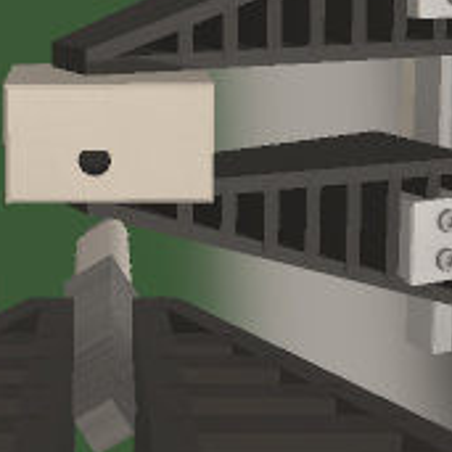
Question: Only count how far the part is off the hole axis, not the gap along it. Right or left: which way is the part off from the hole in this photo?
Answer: It's off to the right.

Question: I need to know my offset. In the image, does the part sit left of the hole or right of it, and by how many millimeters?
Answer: Right of it, 1 mm

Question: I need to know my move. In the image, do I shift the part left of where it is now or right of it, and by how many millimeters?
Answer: Left of it, 1 mm

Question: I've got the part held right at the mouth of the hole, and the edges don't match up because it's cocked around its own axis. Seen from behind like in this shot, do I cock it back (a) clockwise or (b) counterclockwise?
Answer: a

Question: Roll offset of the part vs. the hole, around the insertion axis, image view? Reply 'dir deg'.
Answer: ccw 32

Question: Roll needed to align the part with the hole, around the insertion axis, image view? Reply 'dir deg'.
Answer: cw 32

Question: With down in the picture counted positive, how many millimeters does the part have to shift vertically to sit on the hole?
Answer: -3 mm

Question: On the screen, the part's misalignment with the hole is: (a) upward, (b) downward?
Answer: (b) downward

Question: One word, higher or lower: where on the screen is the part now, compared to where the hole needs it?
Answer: lower
